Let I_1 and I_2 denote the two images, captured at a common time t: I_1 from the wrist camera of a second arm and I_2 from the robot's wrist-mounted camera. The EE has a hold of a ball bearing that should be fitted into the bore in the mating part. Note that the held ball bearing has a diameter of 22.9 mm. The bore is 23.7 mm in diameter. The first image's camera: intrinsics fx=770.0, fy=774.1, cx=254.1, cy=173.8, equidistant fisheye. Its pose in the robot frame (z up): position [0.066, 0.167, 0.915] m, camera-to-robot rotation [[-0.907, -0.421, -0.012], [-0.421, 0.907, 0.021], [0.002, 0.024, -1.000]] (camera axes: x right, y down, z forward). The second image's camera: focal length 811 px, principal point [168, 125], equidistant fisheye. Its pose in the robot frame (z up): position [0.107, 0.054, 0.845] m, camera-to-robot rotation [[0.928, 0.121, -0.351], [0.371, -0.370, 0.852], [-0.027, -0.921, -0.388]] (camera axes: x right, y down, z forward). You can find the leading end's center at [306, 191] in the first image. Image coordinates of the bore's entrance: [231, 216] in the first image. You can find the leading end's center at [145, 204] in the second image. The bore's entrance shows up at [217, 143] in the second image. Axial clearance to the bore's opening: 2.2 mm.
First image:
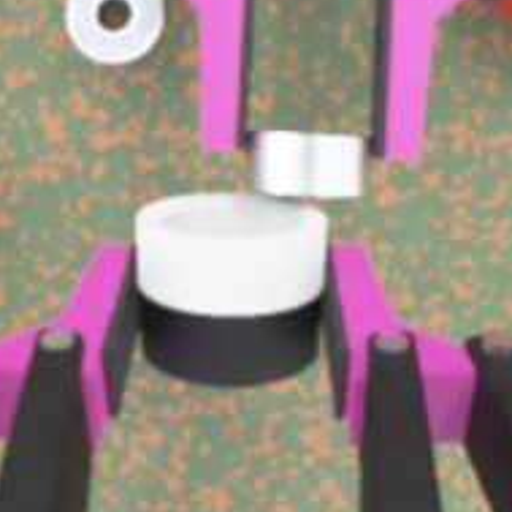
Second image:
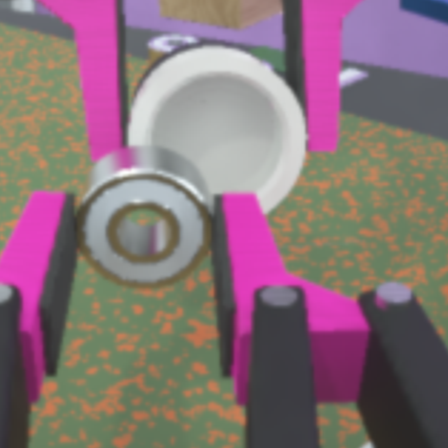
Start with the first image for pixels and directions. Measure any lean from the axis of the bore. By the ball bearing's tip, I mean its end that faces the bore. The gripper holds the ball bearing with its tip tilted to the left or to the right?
The tip is tilted to the left.
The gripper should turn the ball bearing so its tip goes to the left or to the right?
So the tip goes to the right.
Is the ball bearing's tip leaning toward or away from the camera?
It's leaning toward the camera.
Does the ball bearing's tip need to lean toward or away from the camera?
It needs to lean away from the camera.
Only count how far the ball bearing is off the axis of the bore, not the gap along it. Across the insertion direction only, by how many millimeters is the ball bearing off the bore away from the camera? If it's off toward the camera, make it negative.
+10 mm
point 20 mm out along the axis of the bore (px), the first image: [233, 96]
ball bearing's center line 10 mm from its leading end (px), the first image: [310, 135]
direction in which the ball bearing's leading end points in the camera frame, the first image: [-0.06, 1.00, 0.04]
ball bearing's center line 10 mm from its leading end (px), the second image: [143, 232]
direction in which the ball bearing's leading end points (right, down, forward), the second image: [0.00, -0.38, 0.93]
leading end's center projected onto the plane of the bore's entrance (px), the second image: [145, 200]
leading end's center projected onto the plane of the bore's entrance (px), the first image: [306, 202]
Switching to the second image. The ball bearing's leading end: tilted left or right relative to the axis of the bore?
right
